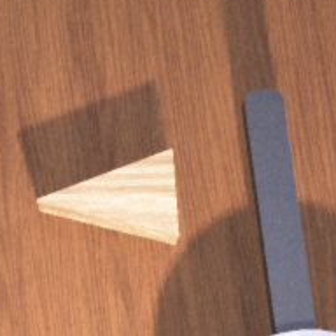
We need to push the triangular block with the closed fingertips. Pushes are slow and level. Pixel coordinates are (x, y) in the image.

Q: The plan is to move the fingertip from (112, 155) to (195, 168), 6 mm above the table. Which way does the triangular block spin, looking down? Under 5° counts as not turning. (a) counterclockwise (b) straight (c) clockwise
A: c
